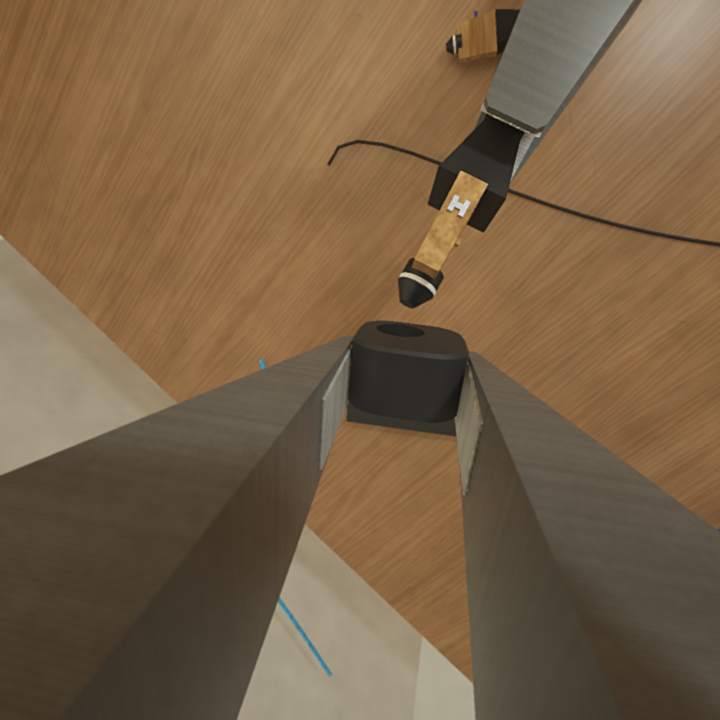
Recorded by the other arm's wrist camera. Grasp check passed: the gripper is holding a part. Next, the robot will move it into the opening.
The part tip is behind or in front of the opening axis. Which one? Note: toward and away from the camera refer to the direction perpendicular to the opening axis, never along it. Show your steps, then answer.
Leading end at x=406, y=304, opening at x=400, y=330
Gap along the axis ≈ 5.0 mm
Pushed straight in, it lands at x=404, y=322
Its miss has a component of 8.2 px away from the viewer
Scale that way ≈ 0.9 px/mm
Offset = 8.2 / 0.9 = 9.1 mm
Final answer: Behind
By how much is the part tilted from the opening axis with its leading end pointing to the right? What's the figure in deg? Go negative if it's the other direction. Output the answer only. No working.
-21
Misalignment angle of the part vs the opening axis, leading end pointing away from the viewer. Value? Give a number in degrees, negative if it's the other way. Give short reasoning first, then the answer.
If it were straight, the part would be seen about 79° from end-on
It's seen about 106° from end-on
Its back end leans 106 - 79 = 27° away from the viewer, so its leading end points toward the viewer
Final answer: -27
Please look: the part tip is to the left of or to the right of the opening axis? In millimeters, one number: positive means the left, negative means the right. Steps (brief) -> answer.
Leading end at x=406, y=304, opening at x=400, y=330
Gap along the axis ≈ 5.0 mm
Pushed straight in, it lands at x=404, y=322
Its miss has a component of 2.9 px to the right
Scale that way ≈ 3.8 px/mm
Offset = 2.9 / 3.8 = 0.8 mm
Final answer: -0.8
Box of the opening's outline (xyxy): [376, 323, 424, 337]
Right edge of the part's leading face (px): x=414, y=308
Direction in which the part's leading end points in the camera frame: [-0.48, 0.87, -0.10]
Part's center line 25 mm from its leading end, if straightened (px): x=419, y=206
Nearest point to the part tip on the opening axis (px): x=403, y=310
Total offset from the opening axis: 9.2 mm
